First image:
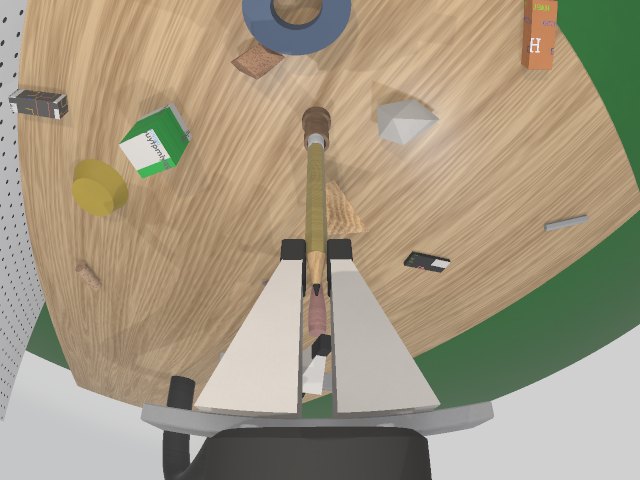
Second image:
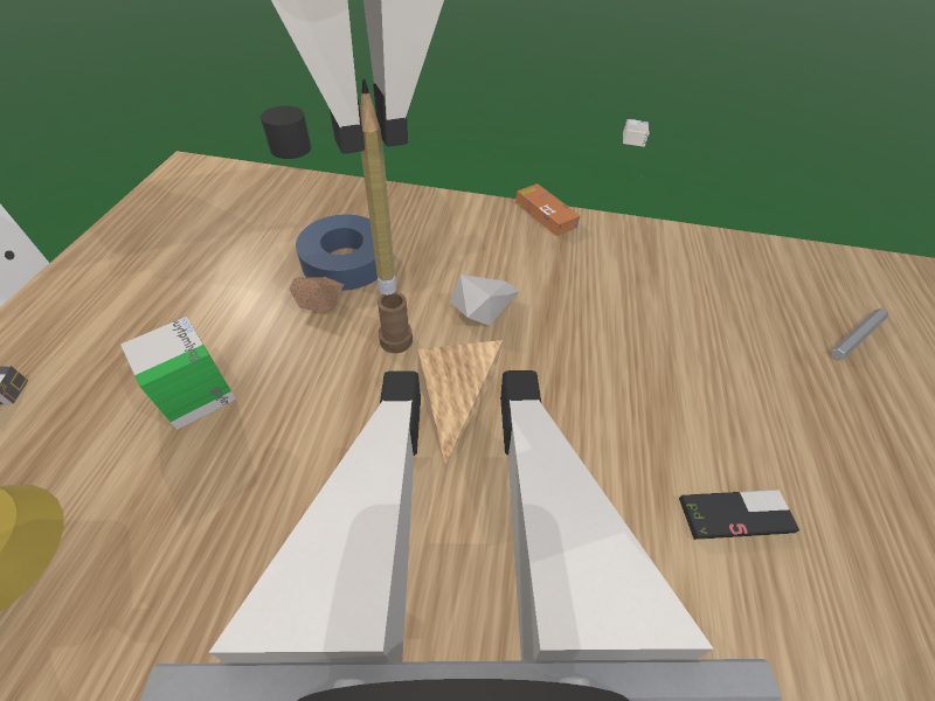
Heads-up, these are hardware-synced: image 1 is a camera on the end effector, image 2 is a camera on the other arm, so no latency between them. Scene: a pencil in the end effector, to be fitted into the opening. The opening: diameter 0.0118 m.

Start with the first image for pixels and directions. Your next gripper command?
Move the pencil 5.4 mm farther from the camera. Then guide it straight in.
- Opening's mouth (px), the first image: (316, 143)
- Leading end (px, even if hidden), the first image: (315, 139)
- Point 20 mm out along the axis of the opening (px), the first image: (316, 162)
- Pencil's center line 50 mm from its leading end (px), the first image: (316, 192)
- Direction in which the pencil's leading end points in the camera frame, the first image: [-0.01, -0.72, 0.69]
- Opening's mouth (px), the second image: (391, 300)
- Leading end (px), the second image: (387, 290)
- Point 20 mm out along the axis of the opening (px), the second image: (389, 273)
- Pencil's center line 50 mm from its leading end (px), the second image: (379, 212)
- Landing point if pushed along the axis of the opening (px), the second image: (388, 294)
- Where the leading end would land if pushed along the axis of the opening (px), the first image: (315, 136)
